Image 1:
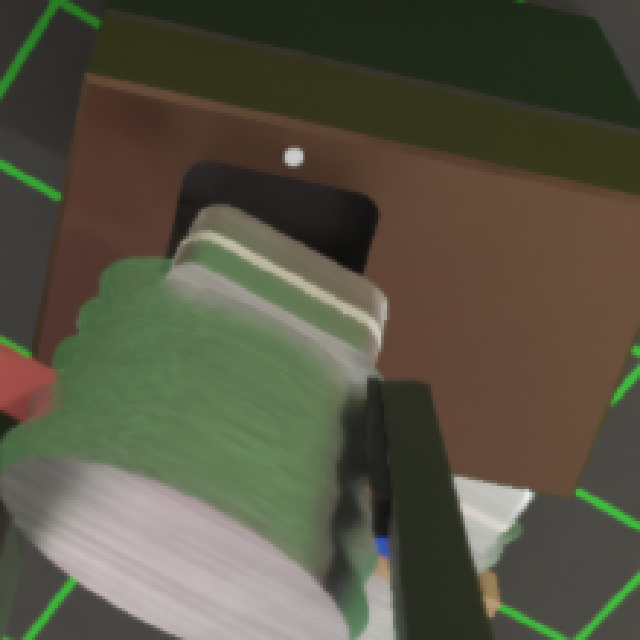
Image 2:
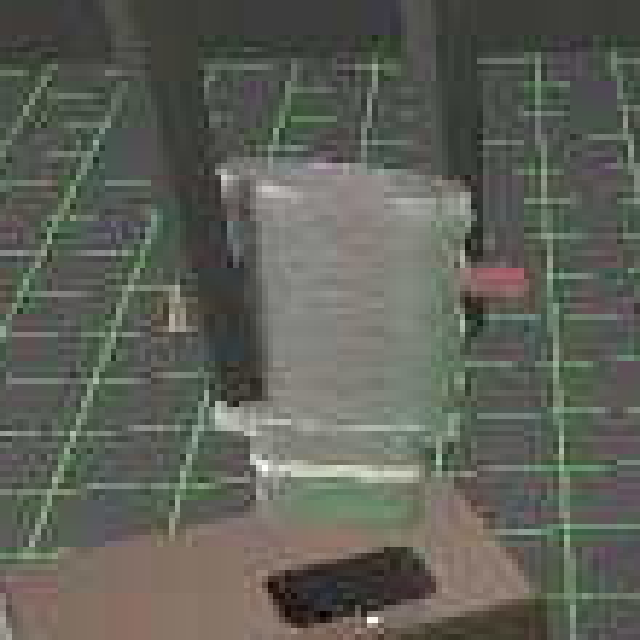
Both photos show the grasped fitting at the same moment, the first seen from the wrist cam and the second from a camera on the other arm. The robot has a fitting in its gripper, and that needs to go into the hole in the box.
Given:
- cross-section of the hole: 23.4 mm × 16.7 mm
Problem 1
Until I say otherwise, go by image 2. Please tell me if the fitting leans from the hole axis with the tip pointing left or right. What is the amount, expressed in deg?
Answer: left, 9 deg
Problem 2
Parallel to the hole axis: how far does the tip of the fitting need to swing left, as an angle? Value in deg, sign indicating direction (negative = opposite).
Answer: -9
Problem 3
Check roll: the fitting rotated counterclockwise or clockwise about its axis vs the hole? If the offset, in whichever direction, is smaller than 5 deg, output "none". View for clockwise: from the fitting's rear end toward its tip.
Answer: clockwise
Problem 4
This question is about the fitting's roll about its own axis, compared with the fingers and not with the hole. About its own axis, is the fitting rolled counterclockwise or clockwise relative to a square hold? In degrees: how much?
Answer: clockwise, 26 deg
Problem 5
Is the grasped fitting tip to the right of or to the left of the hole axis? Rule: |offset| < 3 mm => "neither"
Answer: neither
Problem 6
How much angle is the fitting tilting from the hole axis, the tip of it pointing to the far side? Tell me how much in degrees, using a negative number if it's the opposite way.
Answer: -2
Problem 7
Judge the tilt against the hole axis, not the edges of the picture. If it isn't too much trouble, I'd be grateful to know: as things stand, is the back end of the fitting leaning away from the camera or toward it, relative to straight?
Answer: Away
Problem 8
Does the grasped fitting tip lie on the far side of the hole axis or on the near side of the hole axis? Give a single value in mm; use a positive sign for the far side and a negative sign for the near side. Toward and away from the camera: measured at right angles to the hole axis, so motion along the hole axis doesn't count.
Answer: 0
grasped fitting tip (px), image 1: (270, 298)
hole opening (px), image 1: (271, 239)
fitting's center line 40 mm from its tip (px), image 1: (191, 520)
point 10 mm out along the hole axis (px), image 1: (269, 281)
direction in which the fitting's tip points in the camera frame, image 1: [0.14, -0.40, 0.91]
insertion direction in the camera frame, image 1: [-0.01, -0.43, 0.90]
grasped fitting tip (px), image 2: (337, 503)
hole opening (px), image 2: (351, 585)
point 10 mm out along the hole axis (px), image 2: (342, 525)
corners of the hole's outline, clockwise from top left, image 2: (259, 576), (409, 542), (445, 594), (289, 631)
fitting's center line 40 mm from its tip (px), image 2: (342, 223)
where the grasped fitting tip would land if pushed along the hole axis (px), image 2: (350, 585)
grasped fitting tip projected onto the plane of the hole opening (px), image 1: (272, 240)
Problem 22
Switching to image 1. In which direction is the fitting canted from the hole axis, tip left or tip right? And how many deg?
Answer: right, 9 deg
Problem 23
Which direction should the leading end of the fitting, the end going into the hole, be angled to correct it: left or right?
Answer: left
